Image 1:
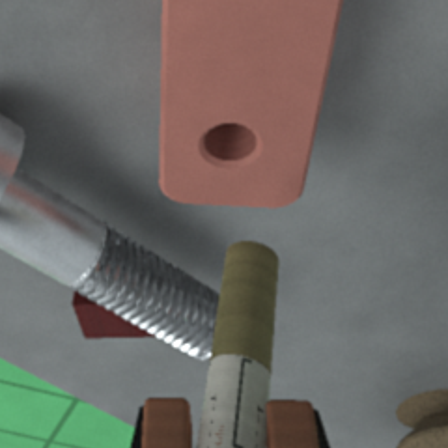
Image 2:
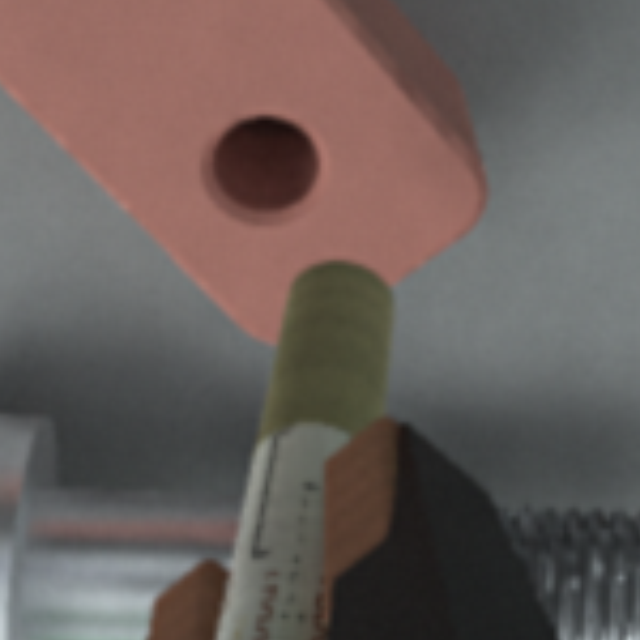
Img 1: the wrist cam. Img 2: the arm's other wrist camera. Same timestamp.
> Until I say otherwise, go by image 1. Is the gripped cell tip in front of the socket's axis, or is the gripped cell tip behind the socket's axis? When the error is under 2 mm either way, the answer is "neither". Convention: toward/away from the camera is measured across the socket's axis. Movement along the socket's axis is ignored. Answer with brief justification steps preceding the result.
Image 1: leading end at (252, 255), socket at (230, 146)
Image 2: leading end at (341, 301), socket at (265, 169)
Let g be the gap along the axis, d the offset away from image 1's camera, and s the offset to the right in image 1
s ≈ 2.9 mm
In image 1 it looks 21.5 mm out along the axis: 0.72 g + 0.7 d - 0.01 s = 21.5
In image 2 it looks 8.1 mm across the axis (right is positive): 0.78 d + 0.63 s = 8.1
Solving: g = 22.1 mm, d = 8.0 mm
So: Behind
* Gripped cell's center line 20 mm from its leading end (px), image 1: (241, 357)
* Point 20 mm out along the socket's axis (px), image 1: (235, 221)
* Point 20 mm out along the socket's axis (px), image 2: (260, 259)
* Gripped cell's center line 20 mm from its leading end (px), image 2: (319, 450)
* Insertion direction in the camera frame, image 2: [-0.01, -0.39, 0.92]
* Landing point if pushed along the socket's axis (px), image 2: (336, 196)
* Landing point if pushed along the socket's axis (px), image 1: (245, 170)
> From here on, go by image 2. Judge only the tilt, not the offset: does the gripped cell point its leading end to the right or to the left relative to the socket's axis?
Right
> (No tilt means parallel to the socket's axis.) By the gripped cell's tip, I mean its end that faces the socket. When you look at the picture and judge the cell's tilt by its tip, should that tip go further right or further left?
The tip should go further left.
